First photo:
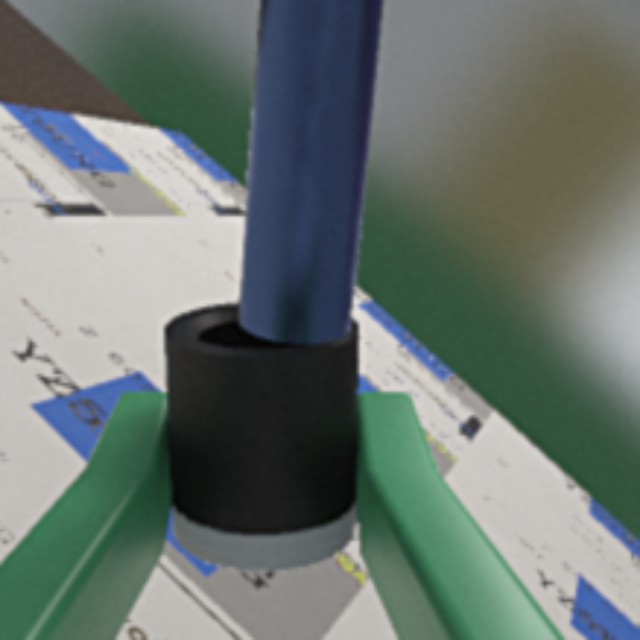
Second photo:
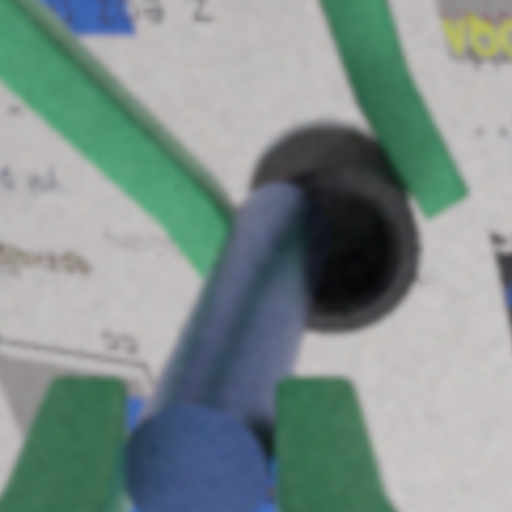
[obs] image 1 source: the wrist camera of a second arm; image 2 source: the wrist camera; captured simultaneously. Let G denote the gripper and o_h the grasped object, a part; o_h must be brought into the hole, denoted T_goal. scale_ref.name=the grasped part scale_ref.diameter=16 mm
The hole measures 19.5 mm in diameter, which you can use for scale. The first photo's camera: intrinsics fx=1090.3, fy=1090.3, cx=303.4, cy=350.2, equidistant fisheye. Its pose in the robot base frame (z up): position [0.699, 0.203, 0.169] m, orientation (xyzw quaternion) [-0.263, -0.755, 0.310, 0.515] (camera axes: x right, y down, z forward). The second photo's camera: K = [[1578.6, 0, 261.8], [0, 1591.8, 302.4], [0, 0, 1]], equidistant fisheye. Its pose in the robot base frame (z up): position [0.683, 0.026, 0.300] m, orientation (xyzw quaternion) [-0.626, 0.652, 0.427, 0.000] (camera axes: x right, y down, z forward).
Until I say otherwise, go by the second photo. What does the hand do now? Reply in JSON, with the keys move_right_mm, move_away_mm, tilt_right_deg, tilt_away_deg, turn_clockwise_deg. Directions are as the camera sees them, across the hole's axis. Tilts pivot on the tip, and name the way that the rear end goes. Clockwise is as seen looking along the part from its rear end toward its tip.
{"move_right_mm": 8.5, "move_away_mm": 5.5, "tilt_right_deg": 6, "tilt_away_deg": 2, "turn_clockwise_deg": 0}
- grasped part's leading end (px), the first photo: (294, 321)
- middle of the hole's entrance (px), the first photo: (261, 326)
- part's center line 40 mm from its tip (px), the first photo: (318, 37)
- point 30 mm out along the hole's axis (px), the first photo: (259, 126)
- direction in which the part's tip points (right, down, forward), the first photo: [-0.08, 0.92, 0.38]
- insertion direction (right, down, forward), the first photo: [0.00, 0.95, 0.31]
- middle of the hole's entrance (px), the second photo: (334, 252)
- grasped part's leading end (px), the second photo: (280, 231)
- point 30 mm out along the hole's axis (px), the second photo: (343, 316)
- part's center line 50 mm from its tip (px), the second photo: (242, 337)
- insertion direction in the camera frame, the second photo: [0.00, -0.35, 0.94]
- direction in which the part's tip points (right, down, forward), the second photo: [0.11, -0.32, 0.94]
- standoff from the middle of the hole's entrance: 3.4 mm
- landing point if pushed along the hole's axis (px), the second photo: (280, 225)
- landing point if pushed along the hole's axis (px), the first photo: (294, 344)

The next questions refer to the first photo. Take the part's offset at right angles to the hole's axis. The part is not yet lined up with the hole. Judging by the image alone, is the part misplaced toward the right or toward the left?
Toward the right

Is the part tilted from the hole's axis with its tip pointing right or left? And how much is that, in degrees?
left, 5°

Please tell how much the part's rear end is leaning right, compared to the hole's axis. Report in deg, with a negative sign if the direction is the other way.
5
